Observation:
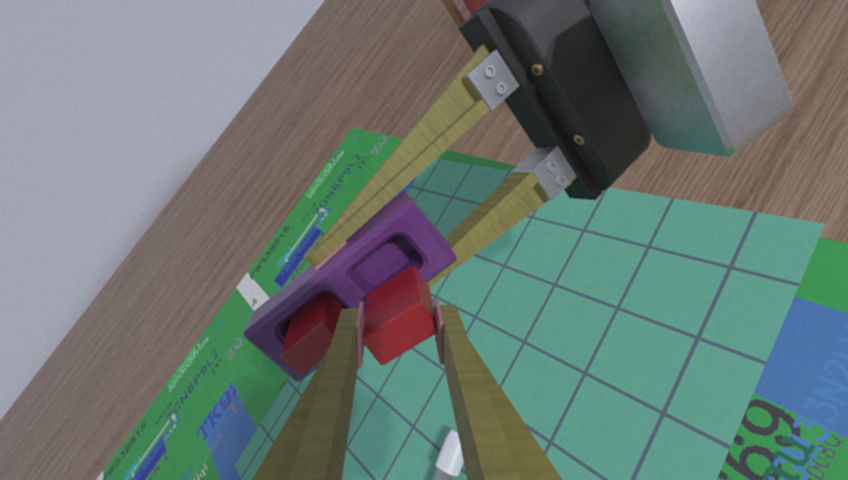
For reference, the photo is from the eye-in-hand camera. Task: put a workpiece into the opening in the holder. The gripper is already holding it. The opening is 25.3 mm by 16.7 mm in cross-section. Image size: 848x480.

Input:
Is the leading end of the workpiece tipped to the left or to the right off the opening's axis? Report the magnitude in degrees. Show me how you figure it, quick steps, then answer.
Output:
Leading end at (398, 291)
30 mm back along its center line: (400, 332)
If it were straight, that would be at (408, 337)
The difference has a component of 7.2 px to the left
At about 3.62 px/mm, that's 7.2 / 3.62 = 2.0 mm
Its rear end leans asin(2.0 / 30) = 4° that way, so its leading end points to the right
Final answer: 4° right
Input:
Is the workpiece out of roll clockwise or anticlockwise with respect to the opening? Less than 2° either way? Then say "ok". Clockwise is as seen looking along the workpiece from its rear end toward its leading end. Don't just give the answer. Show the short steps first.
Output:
Across its leading end, its midline runs from (376, 305) to (421, 277)
Matched to the opening, that would run from (378, 307) to (419, 275)
So it's rolled about 6° clockwise
Final answer: clockwise
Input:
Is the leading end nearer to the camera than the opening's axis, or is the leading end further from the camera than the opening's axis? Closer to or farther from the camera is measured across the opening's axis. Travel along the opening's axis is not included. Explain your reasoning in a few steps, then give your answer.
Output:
Leading end at (398, 291), opening at (387, 270)
Gap along the axis ≈ 11.4 mm
Pushed straight in, it lands at (396, 278)
Its miss has a component of 9.5 px further from the camera
Scale that way ≈ 2.52 px/mm
Offset = 9.5 / 2.52 = 3.8 mm
Final answer: further
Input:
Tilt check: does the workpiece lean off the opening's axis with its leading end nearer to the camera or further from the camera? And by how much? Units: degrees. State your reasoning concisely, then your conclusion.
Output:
Leading end at (398, 291)
30 mm back along its center line: (400, 332)
If it were straight, that would be at (408, 337)
The difference has a component of 6.3 px nearer to the camera
At about 3.15 px/mm, that's 6.3 / 3.15 = 2.0 mm
Its rear end leans asin(2.0 / 30) = 4° that way, so its leading end points further from the camera
Final answer: 4° further
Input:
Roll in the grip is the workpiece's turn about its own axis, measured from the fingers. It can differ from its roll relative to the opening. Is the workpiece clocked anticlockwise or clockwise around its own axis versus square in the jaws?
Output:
anticlockwise
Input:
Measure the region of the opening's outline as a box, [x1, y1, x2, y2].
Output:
[345, 232, 428, 306]
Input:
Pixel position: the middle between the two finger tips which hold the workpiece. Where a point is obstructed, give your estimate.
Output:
(399, 319)
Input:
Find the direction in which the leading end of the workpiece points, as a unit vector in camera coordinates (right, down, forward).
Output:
[-0.07, -0.26, 0.96]
